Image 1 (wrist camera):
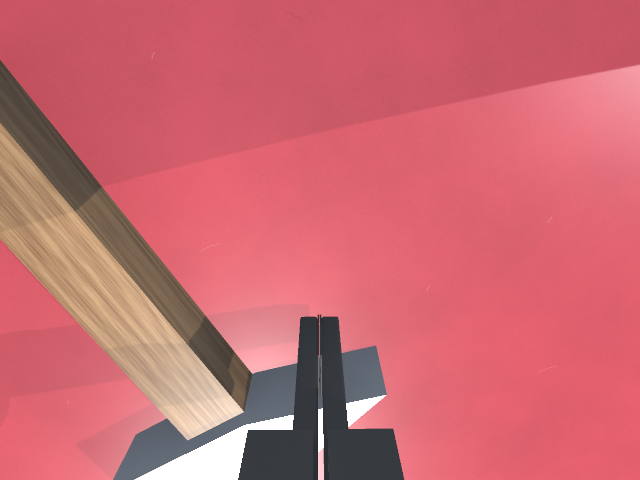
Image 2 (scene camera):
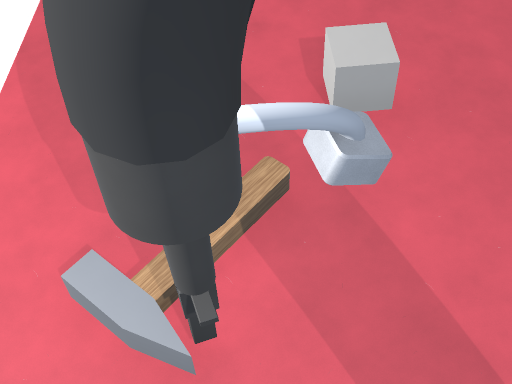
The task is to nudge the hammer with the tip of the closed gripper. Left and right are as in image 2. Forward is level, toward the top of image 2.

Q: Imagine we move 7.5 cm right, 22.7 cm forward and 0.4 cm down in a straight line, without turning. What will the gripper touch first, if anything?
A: The hammer
